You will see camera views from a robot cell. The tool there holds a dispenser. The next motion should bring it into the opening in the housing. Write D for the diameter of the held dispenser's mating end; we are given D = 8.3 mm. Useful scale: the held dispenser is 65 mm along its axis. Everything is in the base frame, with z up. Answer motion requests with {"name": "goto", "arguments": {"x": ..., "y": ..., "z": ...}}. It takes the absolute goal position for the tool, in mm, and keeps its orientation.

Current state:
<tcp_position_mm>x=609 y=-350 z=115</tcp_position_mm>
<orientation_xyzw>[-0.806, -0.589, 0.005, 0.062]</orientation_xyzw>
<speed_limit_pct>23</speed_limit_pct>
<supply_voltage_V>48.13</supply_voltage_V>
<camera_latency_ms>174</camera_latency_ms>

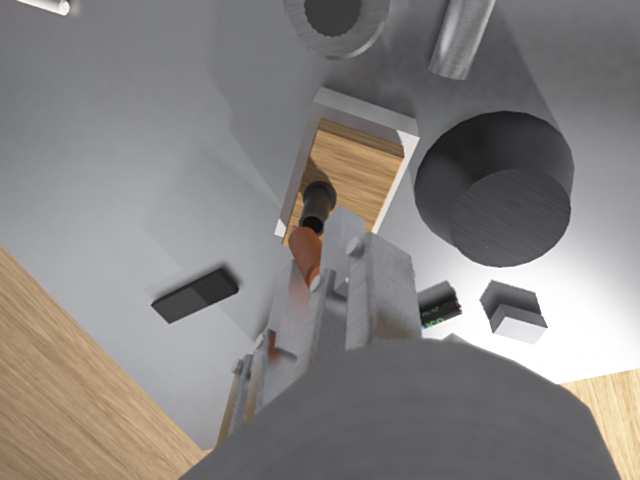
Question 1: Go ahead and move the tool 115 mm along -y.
{"name": "goto", "arguments": {"x": 609, "y": -465, "z": 115}}
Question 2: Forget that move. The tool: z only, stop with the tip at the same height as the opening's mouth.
{"name": "goto", "arguments": {"x": 609, "y": -350, "z": 113}}
